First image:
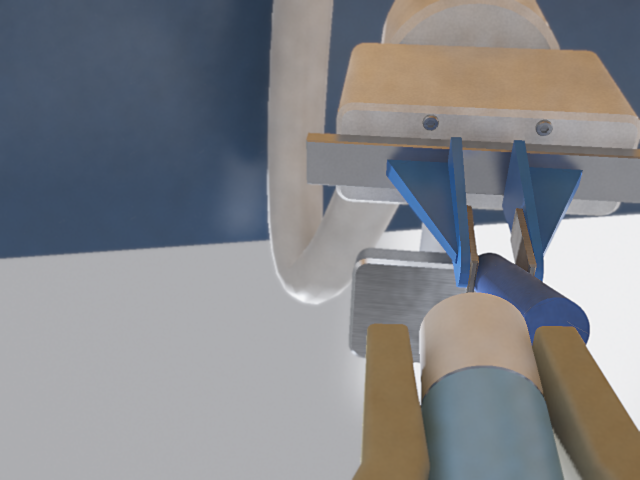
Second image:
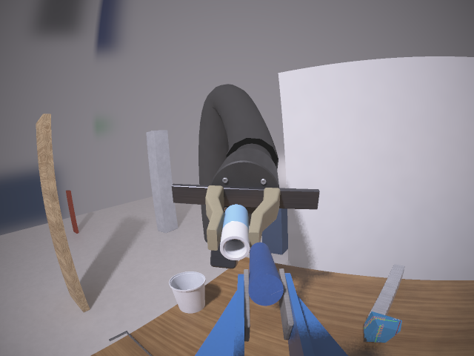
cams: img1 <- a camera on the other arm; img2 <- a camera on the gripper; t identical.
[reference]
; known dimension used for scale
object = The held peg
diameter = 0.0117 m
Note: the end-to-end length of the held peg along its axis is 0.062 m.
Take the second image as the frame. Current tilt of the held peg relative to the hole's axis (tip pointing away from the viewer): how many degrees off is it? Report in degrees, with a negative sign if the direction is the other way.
+24

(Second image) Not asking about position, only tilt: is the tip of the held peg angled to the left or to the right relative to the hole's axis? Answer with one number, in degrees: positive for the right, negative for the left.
+1
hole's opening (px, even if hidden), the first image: (472, 336)
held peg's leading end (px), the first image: (556, 330)
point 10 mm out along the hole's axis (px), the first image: (468, 301)
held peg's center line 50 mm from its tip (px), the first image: (498, 281)
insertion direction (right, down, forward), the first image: [-0.12, 0.50, -0.86]
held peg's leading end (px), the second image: (259, 251)
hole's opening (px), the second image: (234, 248)
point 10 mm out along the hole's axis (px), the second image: (234, 258)
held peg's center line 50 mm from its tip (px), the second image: (264, 279)
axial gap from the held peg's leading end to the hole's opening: 4.1 mm
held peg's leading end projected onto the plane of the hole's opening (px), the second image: (259, 247)
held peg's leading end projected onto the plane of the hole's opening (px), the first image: (560, 345)

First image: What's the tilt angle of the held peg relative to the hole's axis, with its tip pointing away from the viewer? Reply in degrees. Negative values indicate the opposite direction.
-22

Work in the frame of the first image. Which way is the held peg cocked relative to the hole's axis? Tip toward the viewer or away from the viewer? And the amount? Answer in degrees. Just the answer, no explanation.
toward, 22°

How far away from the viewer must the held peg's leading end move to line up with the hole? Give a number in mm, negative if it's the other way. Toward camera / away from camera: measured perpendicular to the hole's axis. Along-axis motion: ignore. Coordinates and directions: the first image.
-5.1

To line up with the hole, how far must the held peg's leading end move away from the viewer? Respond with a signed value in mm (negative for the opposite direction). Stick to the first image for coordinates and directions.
-5.1

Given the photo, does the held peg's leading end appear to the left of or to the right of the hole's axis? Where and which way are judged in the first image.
right

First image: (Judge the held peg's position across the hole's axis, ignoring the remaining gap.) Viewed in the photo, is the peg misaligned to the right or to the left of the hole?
Right
